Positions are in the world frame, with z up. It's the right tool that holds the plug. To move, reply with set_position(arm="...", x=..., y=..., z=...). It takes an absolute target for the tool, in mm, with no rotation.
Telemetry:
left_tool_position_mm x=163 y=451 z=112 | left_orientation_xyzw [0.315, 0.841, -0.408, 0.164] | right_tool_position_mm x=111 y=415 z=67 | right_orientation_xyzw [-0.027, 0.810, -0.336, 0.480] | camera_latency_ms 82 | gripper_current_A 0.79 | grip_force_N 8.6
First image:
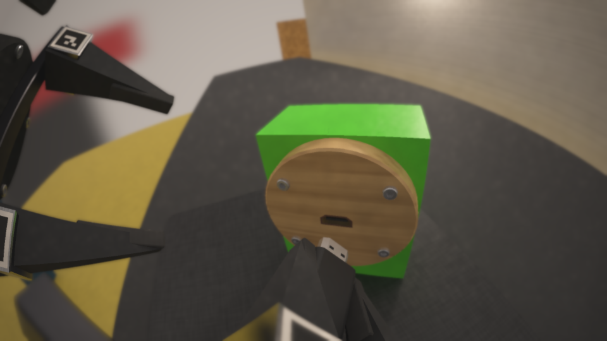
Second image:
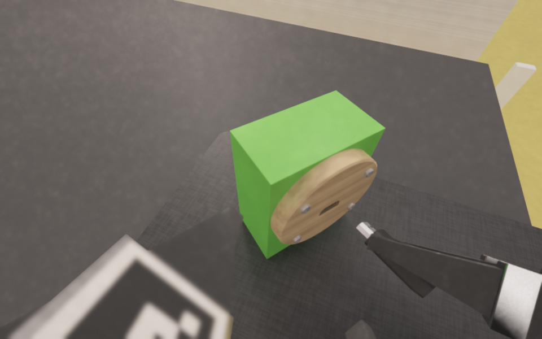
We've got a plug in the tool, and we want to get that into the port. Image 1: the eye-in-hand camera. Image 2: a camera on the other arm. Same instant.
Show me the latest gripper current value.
0.79 A
